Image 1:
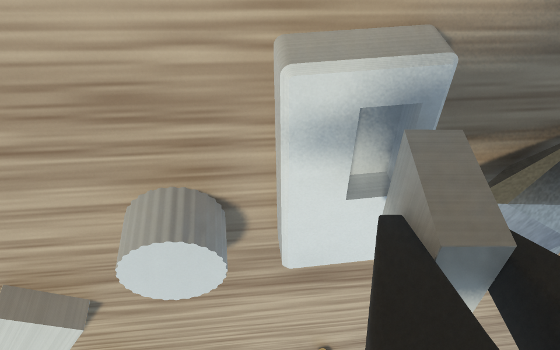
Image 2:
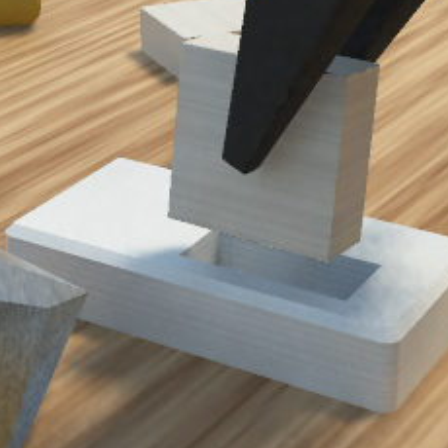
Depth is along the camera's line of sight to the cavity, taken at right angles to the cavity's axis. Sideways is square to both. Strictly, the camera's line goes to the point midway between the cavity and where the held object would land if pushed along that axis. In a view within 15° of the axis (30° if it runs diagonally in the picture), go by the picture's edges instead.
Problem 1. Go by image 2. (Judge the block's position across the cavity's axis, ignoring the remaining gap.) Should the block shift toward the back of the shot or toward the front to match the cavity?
Toward the back
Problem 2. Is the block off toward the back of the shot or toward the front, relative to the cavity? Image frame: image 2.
Toward the front
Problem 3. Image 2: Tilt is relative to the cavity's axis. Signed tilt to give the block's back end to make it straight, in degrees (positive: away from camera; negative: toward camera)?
-6.0°
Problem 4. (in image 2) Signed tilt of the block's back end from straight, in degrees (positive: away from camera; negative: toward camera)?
+6.0°
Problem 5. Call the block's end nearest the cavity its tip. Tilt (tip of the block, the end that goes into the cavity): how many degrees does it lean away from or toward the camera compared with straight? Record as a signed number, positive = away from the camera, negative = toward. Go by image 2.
-6.0°
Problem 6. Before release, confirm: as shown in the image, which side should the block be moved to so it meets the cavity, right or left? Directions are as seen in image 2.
Right
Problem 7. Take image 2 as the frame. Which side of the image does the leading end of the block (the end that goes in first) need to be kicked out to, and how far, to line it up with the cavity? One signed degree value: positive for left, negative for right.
-4.3°
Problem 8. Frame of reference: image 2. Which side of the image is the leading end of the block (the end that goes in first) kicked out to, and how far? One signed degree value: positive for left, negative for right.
4.3°
